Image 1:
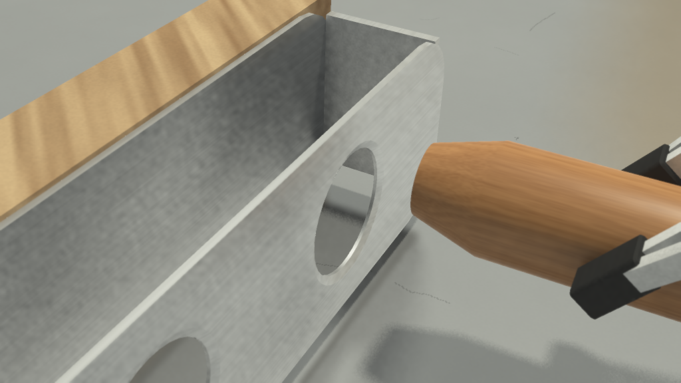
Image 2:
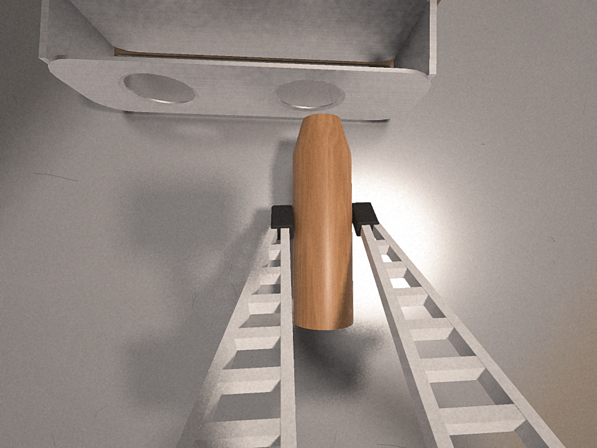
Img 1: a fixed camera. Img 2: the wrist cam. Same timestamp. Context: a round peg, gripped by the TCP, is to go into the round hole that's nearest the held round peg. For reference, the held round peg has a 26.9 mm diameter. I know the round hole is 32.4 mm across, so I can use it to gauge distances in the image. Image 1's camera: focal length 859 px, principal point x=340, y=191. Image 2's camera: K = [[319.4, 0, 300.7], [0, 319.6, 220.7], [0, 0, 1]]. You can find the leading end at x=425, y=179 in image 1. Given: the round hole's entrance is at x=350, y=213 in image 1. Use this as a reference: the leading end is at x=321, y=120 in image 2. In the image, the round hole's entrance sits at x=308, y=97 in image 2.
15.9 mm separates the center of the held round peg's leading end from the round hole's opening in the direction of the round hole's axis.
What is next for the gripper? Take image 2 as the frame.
Shift the round peg 6.4 mm to the left and 11.8 mm further from the camera. Then guide it straight in.
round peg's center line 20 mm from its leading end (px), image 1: x=509, y=203
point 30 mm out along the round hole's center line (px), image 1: x=468, y=253
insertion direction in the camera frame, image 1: [-0.88, -0.29, 0.37]
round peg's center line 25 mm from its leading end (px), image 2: x=321, y=174
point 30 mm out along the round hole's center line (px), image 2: x=307, y=157
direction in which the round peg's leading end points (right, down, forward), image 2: [-0.01, -1.00, 0.04]
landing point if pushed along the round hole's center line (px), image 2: x=322, y=86
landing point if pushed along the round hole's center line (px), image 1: x=363, y=160
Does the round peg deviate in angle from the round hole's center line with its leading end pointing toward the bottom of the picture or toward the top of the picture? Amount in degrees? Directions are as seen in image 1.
1° down
